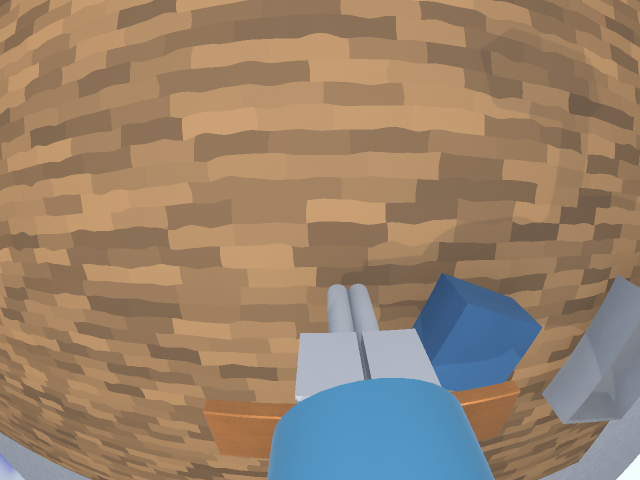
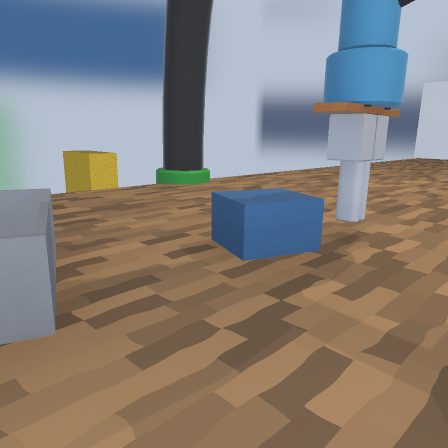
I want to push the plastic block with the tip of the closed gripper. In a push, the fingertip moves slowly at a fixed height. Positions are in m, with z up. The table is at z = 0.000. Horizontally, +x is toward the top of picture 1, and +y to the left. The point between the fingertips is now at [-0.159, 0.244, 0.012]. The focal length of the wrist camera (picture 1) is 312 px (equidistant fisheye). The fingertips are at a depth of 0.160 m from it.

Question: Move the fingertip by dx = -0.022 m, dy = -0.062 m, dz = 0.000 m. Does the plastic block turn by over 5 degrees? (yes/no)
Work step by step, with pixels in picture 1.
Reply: The push goes from [347, 298] to [449, 327].
In picture 1, it goes mostly right.
The center of mass is at [471, 338]. Projected to the push's height, it's at [467, 332].
The push's line passes through the center of mass.
Pushing right, through the center of mass, slides it with almost no turn.
Answer: no
